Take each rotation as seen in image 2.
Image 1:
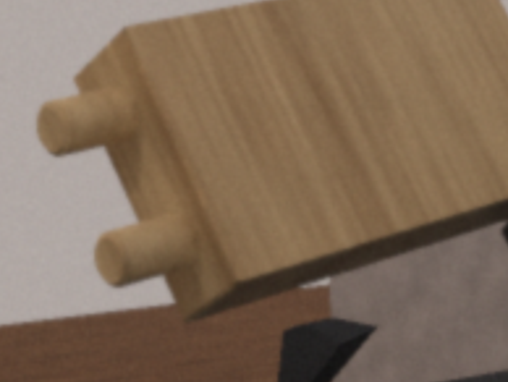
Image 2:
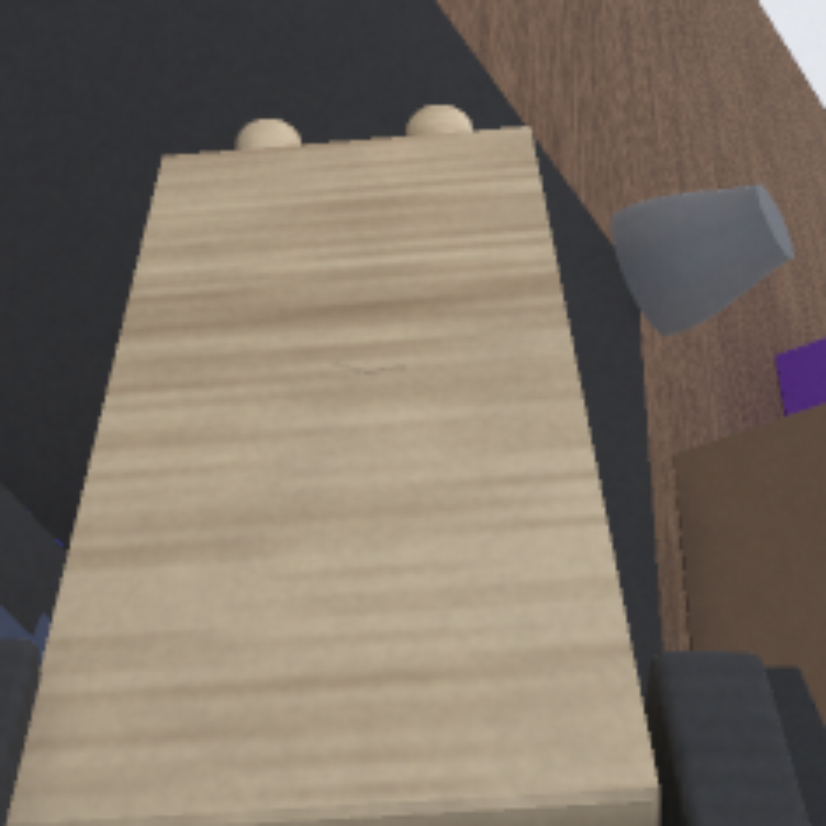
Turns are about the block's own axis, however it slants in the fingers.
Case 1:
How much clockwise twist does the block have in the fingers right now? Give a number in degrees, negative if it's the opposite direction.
-6.6

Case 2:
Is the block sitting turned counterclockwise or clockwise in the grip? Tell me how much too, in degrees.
6.6° counterclockwise

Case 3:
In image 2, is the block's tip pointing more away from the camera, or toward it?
away
